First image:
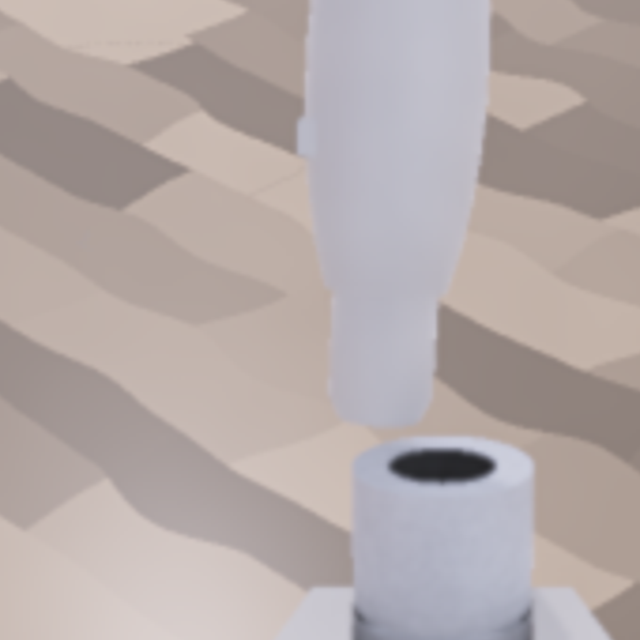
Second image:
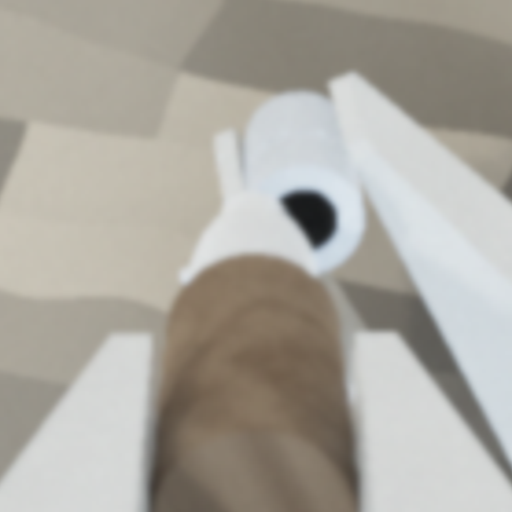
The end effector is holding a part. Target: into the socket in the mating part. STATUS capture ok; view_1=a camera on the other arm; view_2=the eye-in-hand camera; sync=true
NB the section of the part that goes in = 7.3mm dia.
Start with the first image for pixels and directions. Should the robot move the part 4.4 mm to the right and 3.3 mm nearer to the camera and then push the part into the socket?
Not yet. Swing the part's tail end 4 deg to the left and 7 deg nearer to the camera, pivoting on its tip. Then make that move, and push it straight in.
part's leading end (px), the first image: [378, 418]
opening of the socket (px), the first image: [442, 465]
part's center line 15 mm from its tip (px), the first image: [390, 202]
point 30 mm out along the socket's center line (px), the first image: [442, 20]
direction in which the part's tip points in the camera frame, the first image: [-0.07, 0.96, 0.27]
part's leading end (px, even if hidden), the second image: [253, 221]
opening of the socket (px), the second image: [304, 220]
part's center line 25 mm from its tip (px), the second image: [253, 292]
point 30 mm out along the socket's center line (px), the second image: [311, 346]
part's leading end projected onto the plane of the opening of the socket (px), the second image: [253, 212]
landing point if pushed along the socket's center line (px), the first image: [379, 450]

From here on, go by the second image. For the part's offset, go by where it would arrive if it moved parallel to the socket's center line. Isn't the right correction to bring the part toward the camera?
No

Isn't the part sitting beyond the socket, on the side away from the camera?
No
